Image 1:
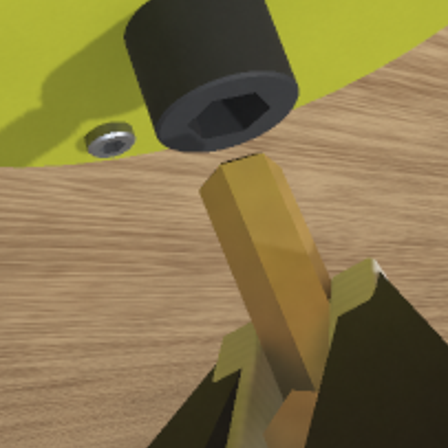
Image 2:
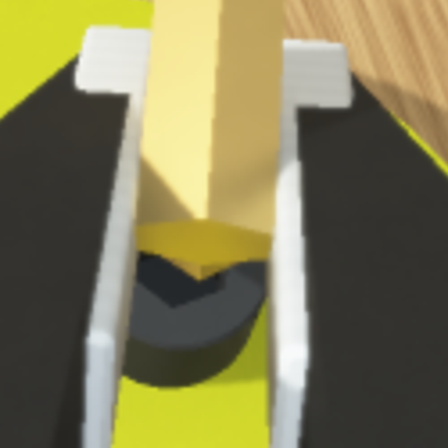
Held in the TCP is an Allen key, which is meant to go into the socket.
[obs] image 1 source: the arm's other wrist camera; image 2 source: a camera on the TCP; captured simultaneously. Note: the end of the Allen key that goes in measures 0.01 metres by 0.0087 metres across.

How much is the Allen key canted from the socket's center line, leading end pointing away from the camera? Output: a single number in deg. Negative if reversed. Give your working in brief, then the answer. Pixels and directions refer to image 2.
Leading end at (203, 226)
30 mm back along its center line: (213, 93)
If it were straight, that would be at (247, 69)
The difference has a component of 31.1 px towards the camera
At about 12.78 px/mm, that's 31.1 / 12.78 = 2.4 mm
Its back end leans asin(2.4 / 30) = 5° that way, so its leading end points away from the camera
=> +5
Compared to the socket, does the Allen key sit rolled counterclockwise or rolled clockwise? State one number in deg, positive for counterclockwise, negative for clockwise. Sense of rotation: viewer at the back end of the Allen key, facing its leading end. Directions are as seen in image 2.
+4
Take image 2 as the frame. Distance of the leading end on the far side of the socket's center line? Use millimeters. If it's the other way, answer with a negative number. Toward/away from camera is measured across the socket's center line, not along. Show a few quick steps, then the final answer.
Image 2: leading end at (203, 226), socket at (180, 254)
Image 1: leading end at (238, 174), socket at (229, 116)
Let g be the gap along the axis, d the offset away from image 2's camera, and s the offset to the right in image 2
s ≈ 1.4 mm
In image 2 it looks 2.8 mm out along the axis: 0.36 g + 0.93 d - 0.01 s = 2.8
In image 1 it looks 6.5 mm out along the axis: 0.9 g + 0.44 d + 0.05 s = 6.5
Solving: g = 7.0 mm, d = 0.3 mm
=> +0.3
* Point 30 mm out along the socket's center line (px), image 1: (316, 354)
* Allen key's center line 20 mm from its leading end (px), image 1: (303, 326)
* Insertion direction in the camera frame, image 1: [-0.33, -0.90, 0.27]
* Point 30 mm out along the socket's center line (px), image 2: (216, 112)
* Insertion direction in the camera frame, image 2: [-0.11, 0.48, 0.87]
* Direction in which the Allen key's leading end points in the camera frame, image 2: [-0.03, 0.42, 0.91]
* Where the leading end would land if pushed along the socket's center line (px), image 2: (195, 254)
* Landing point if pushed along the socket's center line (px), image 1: (219, 122)
